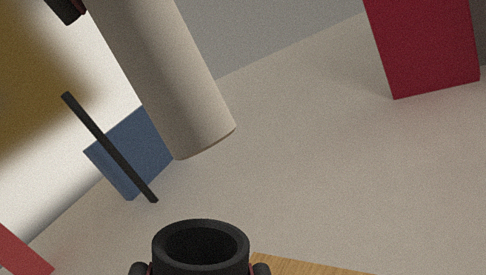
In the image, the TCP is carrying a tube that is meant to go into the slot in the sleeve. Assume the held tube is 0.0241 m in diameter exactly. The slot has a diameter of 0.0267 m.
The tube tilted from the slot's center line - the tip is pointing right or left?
Right

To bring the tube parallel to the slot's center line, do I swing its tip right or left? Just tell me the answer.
Left

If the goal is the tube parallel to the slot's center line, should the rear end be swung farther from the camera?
No

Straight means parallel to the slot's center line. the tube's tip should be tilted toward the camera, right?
no

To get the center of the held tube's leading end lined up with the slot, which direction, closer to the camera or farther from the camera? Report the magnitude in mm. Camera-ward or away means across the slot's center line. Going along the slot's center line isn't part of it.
Closer, 5 mm

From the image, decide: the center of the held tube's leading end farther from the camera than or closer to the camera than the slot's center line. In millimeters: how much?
Farther, 5 mm

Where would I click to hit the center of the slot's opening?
(201, 239)

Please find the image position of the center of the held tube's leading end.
(206, 144)

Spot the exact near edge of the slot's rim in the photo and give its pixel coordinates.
(200, 261)

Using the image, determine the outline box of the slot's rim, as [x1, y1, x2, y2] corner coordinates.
[163, 222, 237, 261]

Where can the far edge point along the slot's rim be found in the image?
(201, 222)

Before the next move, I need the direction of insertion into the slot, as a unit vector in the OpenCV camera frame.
[-0.03, 0.95, 0.31]

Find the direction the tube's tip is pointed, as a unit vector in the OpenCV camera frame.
[0.47, 0.85, 0.24]

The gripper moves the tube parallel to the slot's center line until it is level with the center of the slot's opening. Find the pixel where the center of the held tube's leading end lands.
(204, 232)
